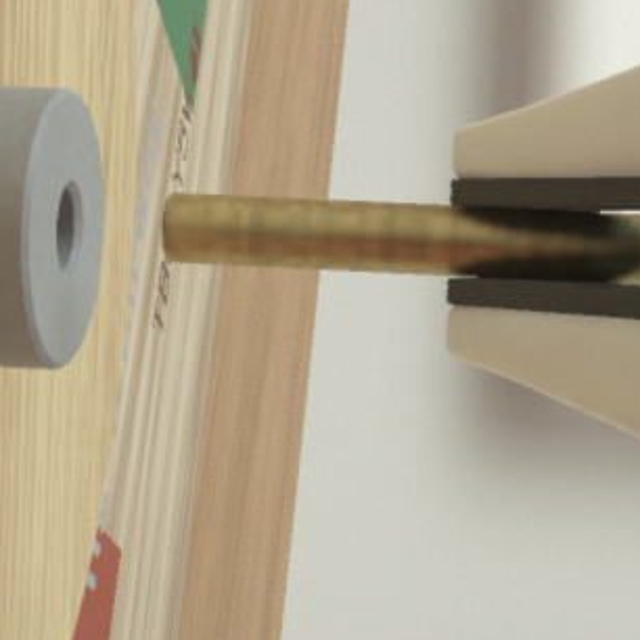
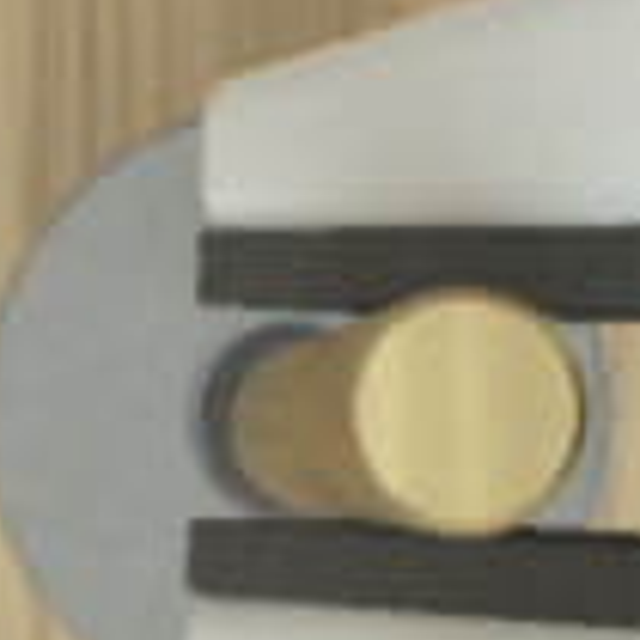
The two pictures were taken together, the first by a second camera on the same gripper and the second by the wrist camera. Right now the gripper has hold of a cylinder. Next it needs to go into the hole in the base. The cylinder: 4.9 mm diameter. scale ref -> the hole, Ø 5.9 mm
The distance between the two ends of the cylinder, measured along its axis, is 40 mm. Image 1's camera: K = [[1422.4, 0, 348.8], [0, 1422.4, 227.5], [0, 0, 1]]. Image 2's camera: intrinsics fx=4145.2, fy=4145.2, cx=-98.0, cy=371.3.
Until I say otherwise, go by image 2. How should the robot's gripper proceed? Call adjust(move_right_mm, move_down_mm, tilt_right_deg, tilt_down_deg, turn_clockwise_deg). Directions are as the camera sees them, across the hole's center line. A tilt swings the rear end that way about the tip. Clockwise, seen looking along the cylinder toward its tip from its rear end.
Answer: adjust(0.0, -0.4, 0, 0, 0)
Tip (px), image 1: (168, 227)
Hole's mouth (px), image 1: (70, 229)
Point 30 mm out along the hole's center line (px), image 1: (497, 246)
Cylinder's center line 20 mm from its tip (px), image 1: (453, 240)
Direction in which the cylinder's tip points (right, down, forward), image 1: [-1.00, -0.05, 0.07]
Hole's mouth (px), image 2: (295, 413)
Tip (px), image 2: (313, 426)
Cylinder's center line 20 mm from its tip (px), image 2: (375, 420)
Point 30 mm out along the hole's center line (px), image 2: (395, 409)
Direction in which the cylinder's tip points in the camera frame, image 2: [0.02, 0.02, 1.00]
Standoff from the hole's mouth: 7.0 mm
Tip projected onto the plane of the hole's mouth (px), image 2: (294, 426)
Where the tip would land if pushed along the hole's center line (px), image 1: (70, 223)
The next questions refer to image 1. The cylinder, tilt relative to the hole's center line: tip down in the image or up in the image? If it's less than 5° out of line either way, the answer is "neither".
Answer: neither
